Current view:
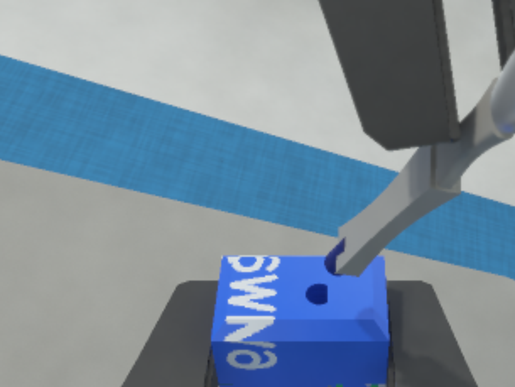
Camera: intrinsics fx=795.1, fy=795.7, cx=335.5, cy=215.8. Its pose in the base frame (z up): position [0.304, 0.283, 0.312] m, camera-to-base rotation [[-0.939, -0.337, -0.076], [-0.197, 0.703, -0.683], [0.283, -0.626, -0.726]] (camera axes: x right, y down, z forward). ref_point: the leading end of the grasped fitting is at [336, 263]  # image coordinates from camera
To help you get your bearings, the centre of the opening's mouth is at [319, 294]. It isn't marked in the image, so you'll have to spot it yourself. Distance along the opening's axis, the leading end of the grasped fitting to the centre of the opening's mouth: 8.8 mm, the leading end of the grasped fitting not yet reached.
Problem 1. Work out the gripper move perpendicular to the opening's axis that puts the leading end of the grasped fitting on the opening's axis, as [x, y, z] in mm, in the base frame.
[2.7, -1.4, -0.9]

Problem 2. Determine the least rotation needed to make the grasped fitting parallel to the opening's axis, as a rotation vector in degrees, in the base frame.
[19, 22, -6]

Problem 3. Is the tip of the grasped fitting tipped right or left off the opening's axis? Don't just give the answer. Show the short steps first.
Tip at [336, 263]
30 mm back along its center line: [422, 183]
If it were straight, that would be at [336, 82]
The difference has a component of 80.8 px right
At about 9.42 px/mm, that's 80.8 / 9.42 = 8.6 mm
Its rear end leans asin(8.6 / 30) = 17° that way, so its tip points left
Answer: left

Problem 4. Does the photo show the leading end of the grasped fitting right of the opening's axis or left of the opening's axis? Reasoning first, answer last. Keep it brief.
Tip at [336, 263], opening at [319, 294]
Gap along the axis ≈ 8.8 mm
Pushed straight in, it lands at [336, 304]
Its miss has a component of 17.3 px right
Scale that way ≈ 6.9 px/mm
Offset = 17.3 / 6.9 = 2.5 mm
Answer: right

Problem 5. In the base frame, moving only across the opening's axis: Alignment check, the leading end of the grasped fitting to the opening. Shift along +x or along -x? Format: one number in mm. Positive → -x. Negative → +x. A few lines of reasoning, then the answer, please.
Move right ≈ -2.5 mm, along [-0.94, -0.21, 0.28]
Move farther from the camera ≈ 2.0 mm, along [0.20, -0.98, -0.07]
x: -2.5 × -0.94 + 2.0 × 0.2 = 2.7 mm
Answer: -2.7

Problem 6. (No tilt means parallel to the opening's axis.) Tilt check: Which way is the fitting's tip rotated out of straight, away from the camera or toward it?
The tip is rotated 25° away from the camera.

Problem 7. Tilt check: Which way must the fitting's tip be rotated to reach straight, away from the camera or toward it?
The tip must be rotated 25° toward the camera.

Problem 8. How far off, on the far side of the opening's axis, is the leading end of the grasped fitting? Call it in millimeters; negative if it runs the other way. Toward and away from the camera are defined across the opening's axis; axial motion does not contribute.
-2.0

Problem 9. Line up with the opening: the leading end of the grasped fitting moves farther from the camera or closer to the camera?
farther

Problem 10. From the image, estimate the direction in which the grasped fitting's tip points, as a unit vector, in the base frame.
[0.10, -0.33, -0.94]

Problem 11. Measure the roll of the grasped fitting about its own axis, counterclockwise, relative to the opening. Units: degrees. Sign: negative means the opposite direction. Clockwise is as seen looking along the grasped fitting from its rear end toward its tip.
0
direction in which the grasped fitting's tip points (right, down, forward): [-0.29, 0.33, 0.90]
